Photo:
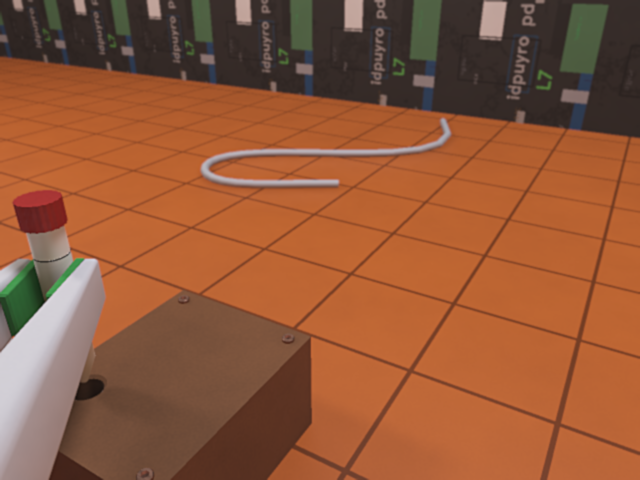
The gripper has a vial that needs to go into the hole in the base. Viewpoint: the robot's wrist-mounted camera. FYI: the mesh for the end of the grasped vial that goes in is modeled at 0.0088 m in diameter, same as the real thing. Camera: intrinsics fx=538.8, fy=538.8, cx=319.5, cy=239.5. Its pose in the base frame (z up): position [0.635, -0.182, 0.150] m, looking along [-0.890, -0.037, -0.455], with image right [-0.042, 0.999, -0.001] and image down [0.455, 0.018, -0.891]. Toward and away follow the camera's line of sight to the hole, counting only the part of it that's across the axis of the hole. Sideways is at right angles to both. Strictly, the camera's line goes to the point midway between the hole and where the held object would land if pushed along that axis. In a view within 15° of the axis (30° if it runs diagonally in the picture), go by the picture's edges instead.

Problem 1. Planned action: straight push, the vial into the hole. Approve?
Yes. It's lined up and straight, so push it straight in.
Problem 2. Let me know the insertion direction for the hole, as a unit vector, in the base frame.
[0.00, 0.00, -1.00]
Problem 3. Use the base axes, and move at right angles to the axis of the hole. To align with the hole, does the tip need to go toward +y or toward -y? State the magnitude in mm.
+y, 0.2 mm
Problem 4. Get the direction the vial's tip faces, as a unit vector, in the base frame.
[0.00, 0.00, -1.00]
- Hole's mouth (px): (87, 387)
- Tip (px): (84, 380)
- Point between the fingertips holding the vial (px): (64, 277)
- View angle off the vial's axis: 52°
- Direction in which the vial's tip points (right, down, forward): [0.00, 0.89, 0.46]
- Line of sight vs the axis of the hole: 52°
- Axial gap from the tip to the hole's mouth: 2.7 mm
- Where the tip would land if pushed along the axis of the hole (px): (86, 387)
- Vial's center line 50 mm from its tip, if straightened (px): (44, 225)
